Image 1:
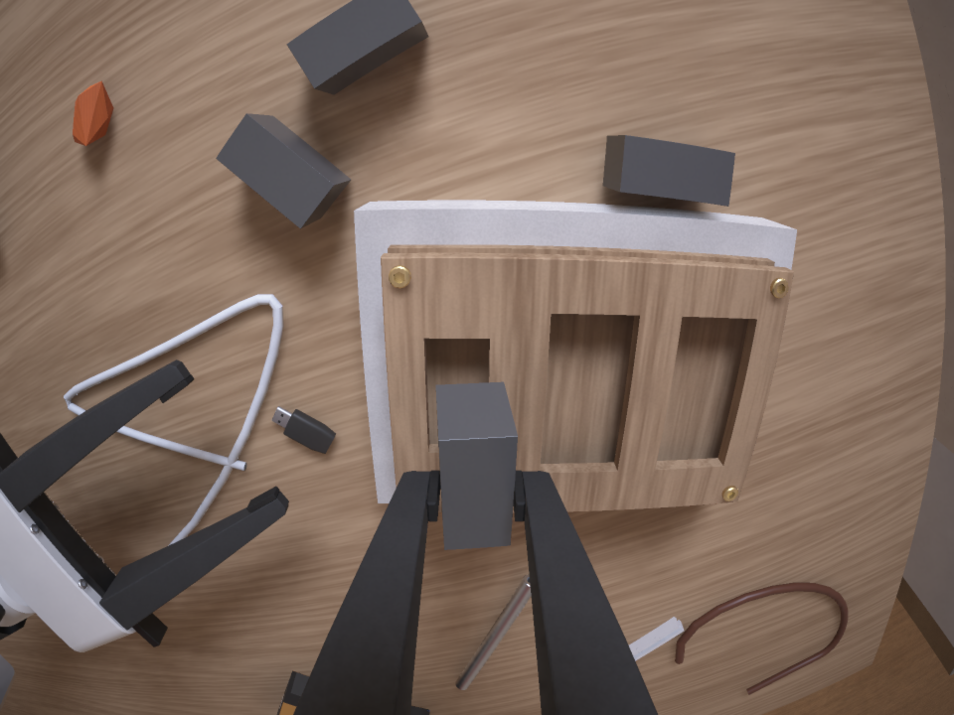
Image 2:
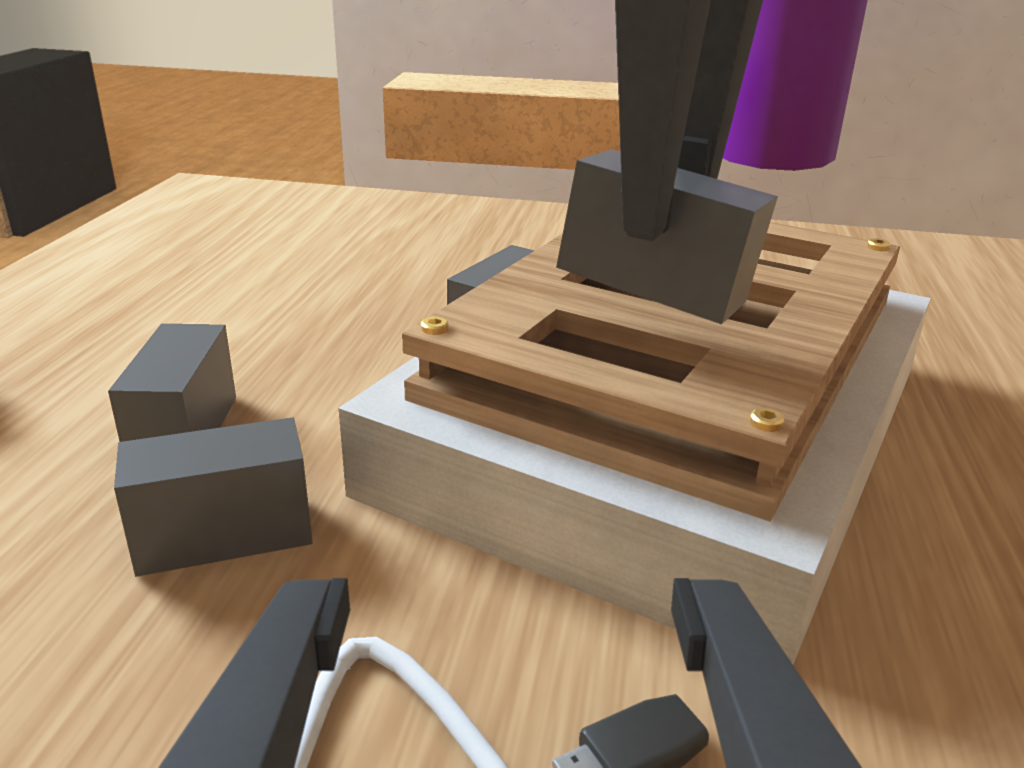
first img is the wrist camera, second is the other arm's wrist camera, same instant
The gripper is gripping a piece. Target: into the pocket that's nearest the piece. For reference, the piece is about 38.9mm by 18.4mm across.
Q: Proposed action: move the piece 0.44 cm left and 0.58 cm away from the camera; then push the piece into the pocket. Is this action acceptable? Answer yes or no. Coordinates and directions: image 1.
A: No. That move goes the wrong way. Tilt the piece's tail end 6° left and 6° toward the camera, pivoting on its leading end. Shift the piece 0.44 cm left and 0.58 cm toward the camera. Then push it straight in.
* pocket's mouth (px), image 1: [457, 399]
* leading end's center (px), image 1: [470, 440]
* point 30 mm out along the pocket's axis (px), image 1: [453, 452]
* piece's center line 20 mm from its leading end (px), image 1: [476, 487]
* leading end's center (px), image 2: [651, 284]
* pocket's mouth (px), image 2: [613, 343]
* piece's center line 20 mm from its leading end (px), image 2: [672, 197]
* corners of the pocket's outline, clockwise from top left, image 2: [517, 338], [556, 309], [711, 348], [680, 383]
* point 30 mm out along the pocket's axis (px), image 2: [624, 217]
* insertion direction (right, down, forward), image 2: [-0.02, 0.87, 0.49]
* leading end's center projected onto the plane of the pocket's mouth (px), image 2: [644, 342]
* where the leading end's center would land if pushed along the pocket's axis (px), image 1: [470, 416]
